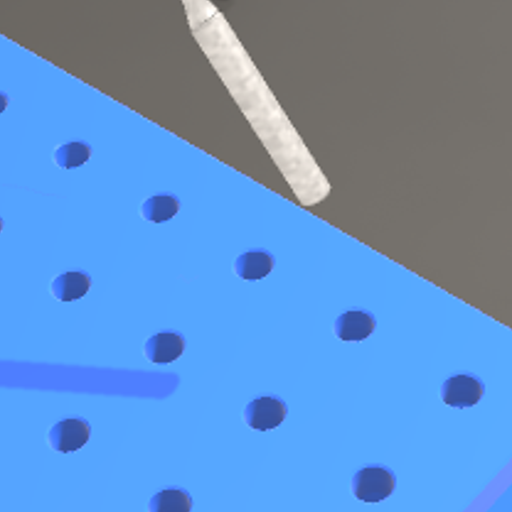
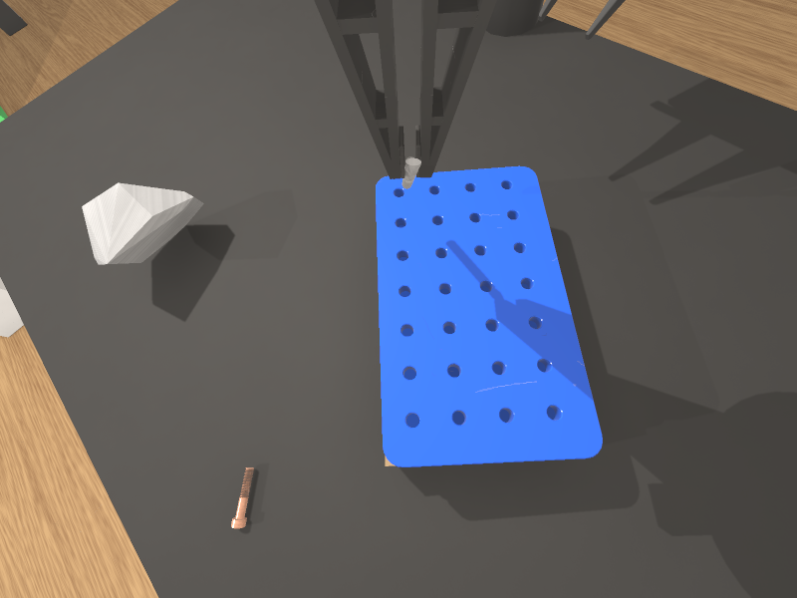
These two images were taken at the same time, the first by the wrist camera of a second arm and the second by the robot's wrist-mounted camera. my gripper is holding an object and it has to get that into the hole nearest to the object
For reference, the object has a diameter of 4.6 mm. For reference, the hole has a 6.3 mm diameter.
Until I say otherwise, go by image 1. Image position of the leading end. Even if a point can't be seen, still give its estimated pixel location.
(317, 197)
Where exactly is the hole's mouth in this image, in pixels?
(353, 324)
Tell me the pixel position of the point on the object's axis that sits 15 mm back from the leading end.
(259, 106)
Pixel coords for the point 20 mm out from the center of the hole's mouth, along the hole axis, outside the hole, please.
(344, 237)
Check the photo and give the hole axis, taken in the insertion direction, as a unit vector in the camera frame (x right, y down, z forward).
[0.08, 0.55, 0.83]
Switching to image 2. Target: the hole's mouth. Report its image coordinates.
(401, 222)
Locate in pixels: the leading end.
(406, 184)
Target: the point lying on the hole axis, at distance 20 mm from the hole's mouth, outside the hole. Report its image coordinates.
(399, 199)
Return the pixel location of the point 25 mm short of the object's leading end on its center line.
(408, 177)
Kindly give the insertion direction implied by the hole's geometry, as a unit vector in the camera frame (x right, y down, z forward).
[0.05, 0.36, 0.93]
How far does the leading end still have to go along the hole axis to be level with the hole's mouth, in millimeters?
31.6 mm
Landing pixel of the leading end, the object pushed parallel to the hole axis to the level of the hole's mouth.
(408, 222)
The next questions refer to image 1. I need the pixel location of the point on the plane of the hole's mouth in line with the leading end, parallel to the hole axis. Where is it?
(334, 340)
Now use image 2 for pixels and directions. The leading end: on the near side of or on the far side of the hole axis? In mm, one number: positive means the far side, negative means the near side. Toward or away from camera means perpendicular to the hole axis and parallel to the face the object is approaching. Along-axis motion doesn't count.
-0.2
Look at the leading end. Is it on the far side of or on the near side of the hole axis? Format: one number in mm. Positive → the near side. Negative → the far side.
0.2
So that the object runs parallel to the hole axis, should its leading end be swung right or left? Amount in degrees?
1° right
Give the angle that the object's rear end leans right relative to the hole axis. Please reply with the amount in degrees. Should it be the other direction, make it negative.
1
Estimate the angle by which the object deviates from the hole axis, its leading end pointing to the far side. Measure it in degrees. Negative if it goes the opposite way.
35
